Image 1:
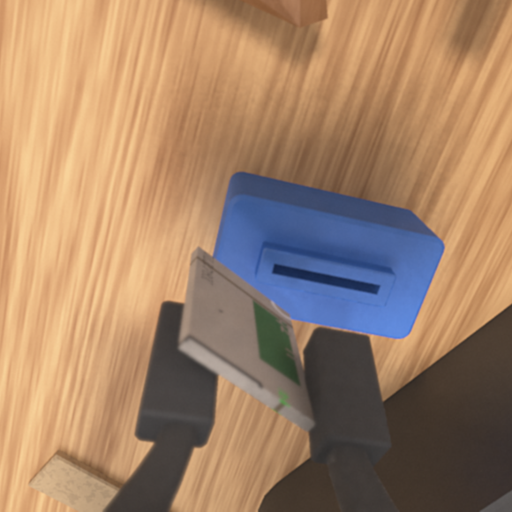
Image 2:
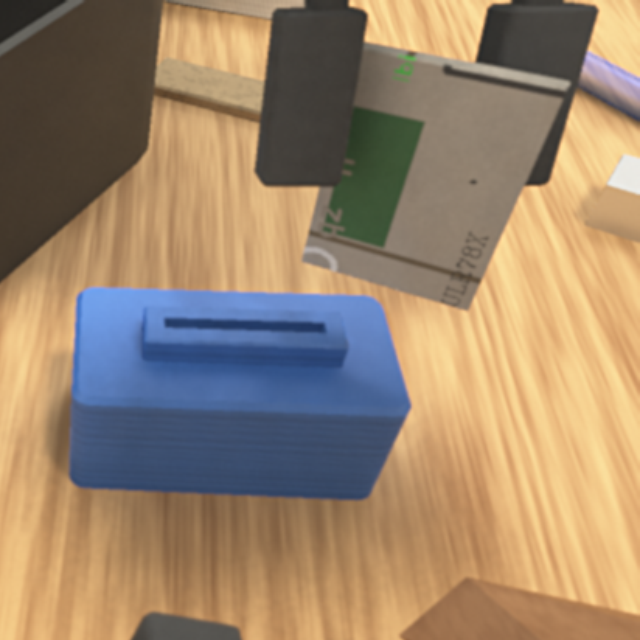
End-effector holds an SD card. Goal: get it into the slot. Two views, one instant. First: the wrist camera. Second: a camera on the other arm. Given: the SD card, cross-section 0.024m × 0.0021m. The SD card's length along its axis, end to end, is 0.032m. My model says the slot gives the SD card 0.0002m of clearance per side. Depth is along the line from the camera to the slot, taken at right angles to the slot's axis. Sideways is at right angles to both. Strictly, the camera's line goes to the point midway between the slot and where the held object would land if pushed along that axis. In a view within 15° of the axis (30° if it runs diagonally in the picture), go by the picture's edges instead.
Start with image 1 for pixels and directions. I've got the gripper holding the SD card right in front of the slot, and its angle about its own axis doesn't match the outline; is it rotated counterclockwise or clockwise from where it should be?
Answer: It's rotated 28° clockwise from where it should be.
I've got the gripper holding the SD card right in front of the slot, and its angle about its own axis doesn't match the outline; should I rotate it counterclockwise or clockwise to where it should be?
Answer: Rotate it 28° counterclockwise.
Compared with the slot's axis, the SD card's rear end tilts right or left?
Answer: right
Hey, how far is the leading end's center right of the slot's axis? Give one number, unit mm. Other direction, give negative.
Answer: -17
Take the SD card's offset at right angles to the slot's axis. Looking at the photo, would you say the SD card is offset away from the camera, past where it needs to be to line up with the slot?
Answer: No
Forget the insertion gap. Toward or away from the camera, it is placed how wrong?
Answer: Too much toward the camera
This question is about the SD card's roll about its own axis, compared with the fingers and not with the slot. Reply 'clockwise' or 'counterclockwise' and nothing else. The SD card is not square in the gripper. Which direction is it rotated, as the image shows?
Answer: clockwise
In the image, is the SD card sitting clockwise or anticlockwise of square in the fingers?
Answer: clockwise
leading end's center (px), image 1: (242, 284)
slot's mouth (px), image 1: (326, 279)
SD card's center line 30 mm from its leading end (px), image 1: (250, 379)
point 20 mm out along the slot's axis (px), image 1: (345, 328)
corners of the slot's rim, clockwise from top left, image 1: (274, 263), (380, 285), (377, 294), (271, 273)
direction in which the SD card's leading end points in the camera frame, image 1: [-0.08, -0.39, 0.92]
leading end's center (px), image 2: (383, 282)
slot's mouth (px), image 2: (244, 325)
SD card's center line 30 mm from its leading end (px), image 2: (452, 79)
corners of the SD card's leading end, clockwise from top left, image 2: (305, 254), (471, 303), (467, 312), (300, 262)
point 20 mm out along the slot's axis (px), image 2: (271, 211)
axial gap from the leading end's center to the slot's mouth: 8 mm
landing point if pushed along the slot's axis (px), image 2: (368, 323)
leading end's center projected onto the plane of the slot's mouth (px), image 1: (241, 268)
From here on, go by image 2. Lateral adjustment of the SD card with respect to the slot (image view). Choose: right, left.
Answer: Left
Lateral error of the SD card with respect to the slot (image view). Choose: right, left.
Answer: Right
